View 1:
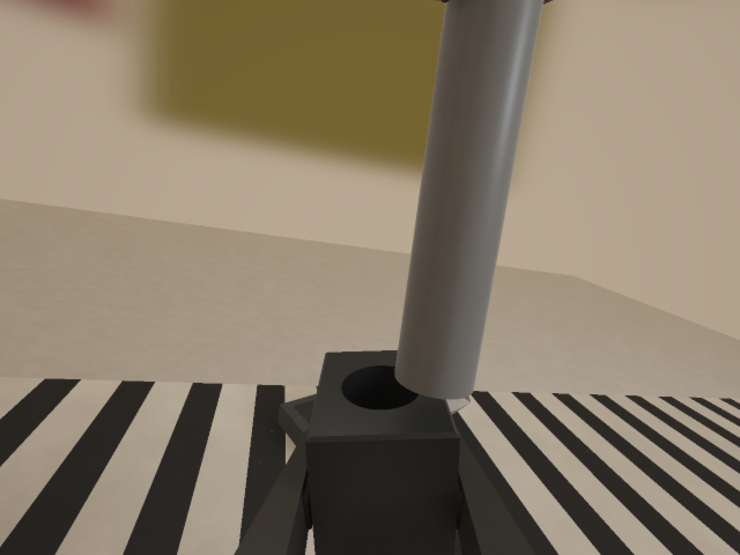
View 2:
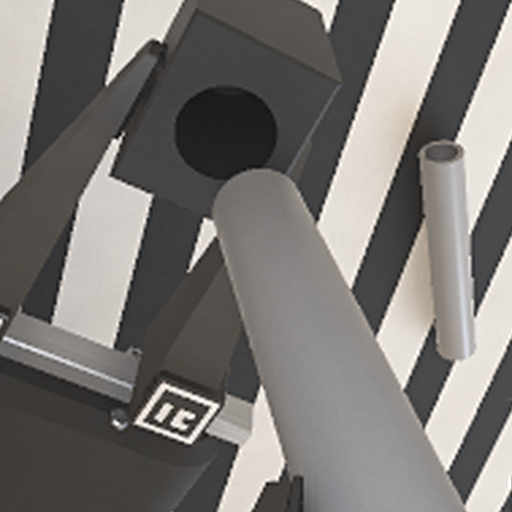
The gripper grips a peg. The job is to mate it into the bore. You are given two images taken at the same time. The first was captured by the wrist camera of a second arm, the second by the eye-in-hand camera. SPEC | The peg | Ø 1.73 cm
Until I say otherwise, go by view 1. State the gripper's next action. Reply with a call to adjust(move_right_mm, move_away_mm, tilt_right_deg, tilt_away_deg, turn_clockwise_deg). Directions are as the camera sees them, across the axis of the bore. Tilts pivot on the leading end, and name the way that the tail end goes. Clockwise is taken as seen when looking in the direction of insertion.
adjust(-12.2, 7.6, -8, -6, 0)
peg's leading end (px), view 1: (433, 379)
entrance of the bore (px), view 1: (381, 385)
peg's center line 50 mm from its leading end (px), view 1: (471, 142)
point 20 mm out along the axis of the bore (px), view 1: (379, 309)
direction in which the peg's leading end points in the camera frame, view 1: [-0.12, 0.98, 0.17]
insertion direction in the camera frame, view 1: [0.03, 0.96, 0.27]
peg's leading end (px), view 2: (257, 209)
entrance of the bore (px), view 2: (226, 134)
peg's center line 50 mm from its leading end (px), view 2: (321, 365)
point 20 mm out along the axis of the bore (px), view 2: (223, 179)
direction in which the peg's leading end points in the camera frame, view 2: [-0.30, -0.37, 0.88]
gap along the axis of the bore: 6.6 mm
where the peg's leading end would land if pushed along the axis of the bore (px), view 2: (257, 194)
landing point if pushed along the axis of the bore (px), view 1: (432, 405)
